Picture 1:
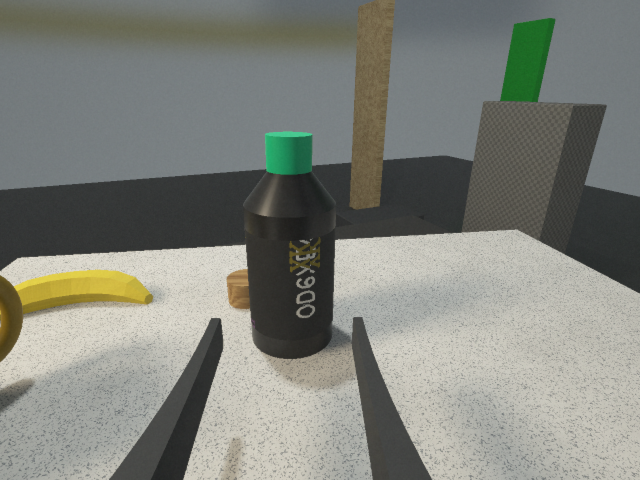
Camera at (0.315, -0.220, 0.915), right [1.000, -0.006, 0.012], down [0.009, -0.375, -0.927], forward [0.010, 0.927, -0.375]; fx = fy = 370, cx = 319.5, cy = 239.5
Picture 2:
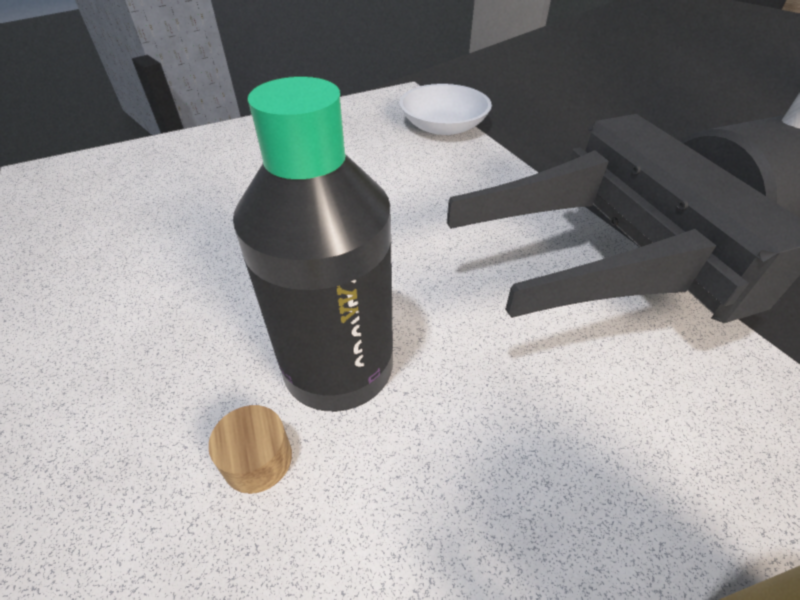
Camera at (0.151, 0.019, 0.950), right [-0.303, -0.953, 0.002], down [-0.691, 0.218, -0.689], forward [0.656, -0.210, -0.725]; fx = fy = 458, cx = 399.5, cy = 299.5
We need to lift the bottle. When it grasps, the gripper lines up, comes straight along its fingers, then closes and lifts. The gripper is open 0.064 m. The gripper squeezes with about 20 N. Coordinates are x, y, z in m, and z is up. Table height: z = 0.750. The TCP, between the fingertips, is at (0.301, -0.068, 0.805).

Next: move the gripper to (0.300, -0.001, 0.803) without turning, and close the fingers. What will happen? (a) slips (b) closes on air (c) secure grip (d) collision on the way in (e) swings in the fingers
c

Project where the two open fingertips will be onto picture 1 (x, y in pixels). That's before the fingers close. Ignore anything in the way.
(244, 272) and (341, 272)

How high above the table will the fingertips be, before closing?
0.053 m

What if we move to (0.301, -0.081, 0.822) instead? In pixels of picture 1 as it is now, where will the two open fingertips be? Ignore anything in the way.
(211, 316) and (356, 315)

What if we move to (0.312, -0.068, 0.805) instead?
(246, 331) and (375, 330)

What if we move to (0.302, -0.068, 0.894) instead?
(205, 146) and (364, 147)

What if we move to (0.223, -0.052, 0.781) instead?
(92, 348) and (209, 347)

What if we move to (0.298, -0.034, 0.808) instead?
(231, 290) and (342, 290)

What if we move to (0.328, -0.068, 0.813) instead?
(278, 317) and (409, 316)

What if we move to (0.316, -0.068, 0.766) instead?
(256, 392) and (376, 390)
